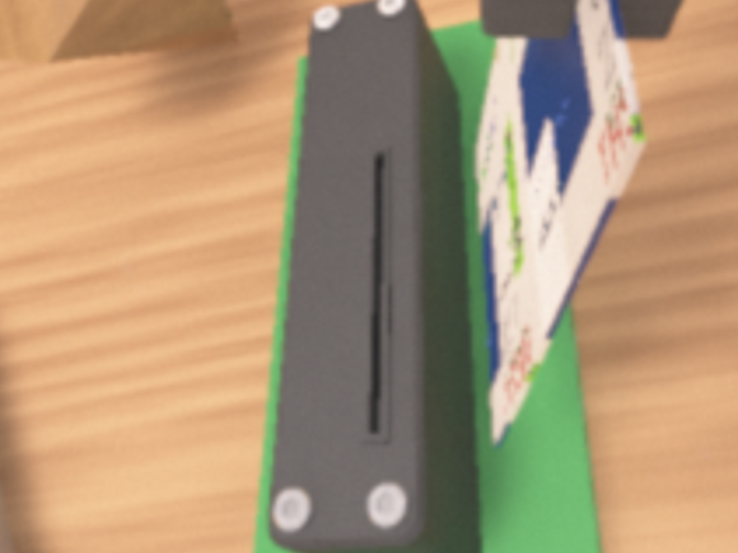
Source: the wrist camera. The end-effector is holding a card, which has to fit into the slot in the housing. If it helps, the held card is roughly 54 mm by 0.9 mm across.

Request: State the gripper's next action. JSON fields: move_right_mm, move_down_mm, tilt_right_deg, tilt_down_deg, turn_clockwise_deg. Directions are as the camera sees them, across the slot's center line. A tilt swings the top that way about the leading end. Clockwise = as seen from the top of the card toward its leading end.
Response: {"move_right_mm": -20.5, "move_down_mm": -4.6, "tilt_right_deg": -19, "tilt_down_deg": -1, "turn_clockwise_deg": 0}
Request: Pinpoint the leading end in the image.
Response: [487, 284]
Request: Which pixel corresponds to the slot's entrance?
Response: [377, 278]
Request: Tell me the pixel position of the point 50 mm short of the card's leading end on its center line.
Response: [531, 118]
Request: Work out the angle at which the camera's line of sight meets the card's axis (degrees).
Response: 25 degrees
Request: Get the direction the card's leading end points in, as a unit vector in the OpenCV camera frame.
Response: [0.00, 0.59, 0.81]
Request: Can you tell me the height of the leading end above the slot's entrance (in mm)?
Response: 1.2 mm
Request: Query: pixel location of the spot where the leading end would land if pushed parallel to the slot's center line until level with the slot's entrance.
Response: [488, 286]
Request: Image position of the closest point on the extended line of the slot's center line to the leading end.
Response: [375, 276]
